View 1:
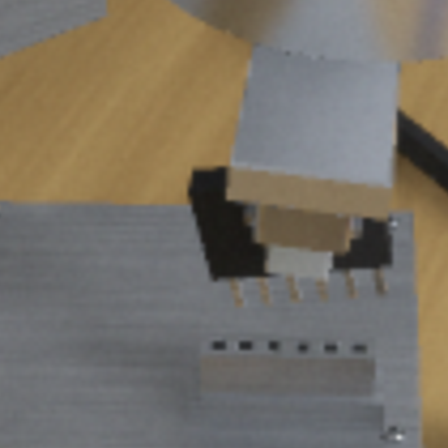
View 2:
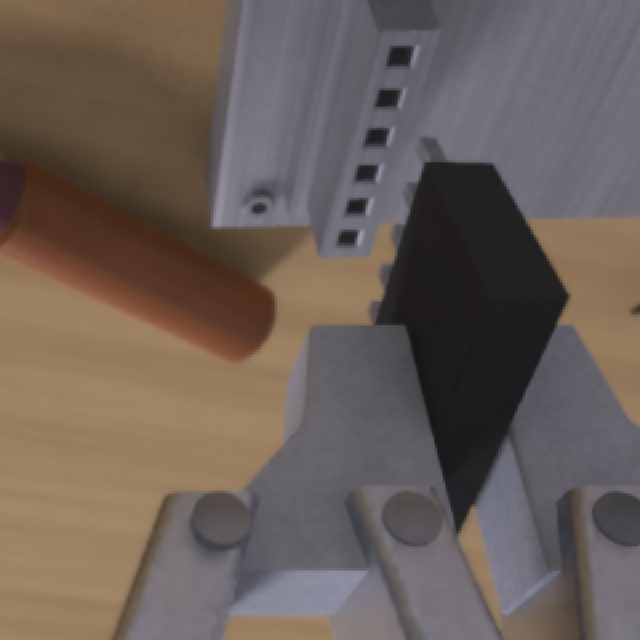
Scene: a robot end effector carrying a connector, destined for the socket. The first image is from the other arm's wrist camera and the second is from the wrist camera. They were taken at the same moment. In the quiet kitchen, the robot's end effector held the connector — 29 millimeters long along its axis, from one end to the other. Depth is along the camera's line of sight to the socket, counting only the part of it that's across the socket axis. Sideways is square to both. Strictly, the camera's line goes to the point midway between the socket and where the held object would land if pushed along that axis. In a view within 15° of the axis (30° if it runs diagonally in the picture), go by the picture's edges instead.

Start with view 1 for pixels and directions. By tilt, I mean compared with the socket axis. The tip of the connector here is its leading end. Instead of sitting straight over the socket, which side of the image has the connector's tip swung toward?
Right
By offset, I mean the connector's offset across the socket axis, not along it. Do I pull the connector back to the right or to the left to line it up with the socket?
left
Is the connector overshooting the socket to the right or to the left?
right
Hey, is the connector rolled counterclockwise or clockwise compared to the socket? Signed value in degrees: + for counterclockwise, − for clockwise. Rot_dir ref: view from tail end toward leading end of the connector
-2.8
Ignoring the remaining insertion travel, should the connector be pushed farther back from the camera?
No.
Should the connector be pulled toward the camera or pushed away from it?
pulled
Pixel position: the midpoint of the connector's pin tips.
(310, 298)
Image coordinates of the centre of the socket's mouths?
(287, 345)
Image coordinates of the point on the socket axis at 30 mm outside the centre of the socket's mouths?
(288, 215)
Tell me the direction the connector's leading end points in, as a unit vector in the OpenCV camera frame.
[0.09, 0.73, 0.68]
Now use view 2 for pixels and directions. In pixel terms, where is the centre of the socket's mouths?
(373, 156)
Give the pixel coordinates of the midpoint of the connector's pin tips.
(393, 250)
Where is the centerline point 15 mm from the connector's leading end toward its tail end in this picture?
(428, 339)
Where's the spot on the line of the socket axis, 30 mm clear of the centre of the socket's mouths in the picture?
(436, 370)
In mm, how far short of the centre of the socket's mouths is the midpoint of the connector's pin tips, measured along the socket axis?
11 mm
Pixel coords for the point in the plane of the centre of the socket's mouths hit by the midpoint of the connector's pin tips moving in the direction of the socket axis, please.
(373, 183)
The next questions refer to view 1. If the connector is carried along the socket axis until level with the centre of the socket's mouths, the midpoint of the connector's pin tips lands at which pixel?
(309, 342)
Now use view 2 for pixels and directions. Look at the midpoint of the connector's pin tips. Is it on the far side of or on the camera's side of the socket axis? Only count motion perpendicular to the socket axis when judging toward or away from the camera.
far side
